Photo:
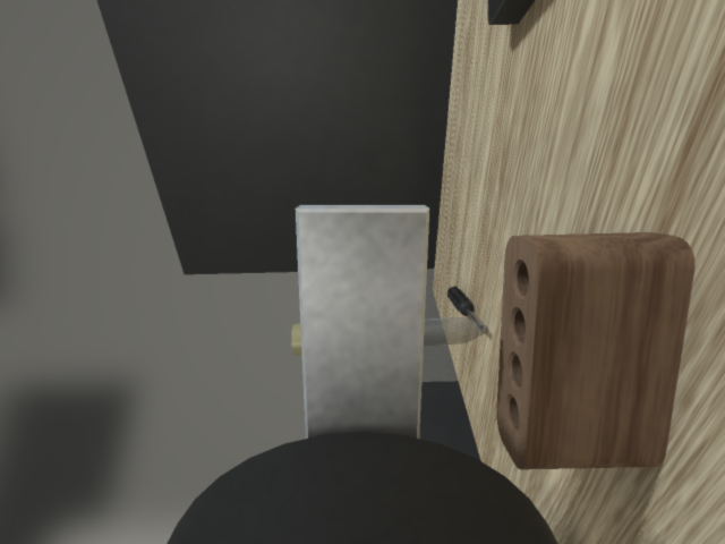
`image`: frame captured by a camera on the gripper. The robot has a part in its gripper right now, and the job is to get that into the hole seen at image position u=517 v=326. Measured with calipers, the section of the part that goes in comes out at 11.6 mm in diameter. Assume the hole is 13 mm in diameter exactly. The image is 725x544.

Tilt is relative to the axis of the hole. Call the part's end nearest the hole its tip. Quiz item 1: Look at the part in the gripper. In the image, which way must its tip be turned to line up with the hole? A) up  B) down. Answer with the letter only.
B
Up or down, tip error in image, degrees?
Up 2°
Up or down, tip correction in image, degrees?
Down 2°
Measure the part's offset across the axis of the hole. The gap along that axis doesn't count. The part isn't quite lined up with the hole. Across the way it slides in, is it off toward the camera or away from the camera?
away
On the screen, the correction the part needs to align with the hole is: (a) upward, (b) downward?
(a) upward
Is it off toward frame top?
No
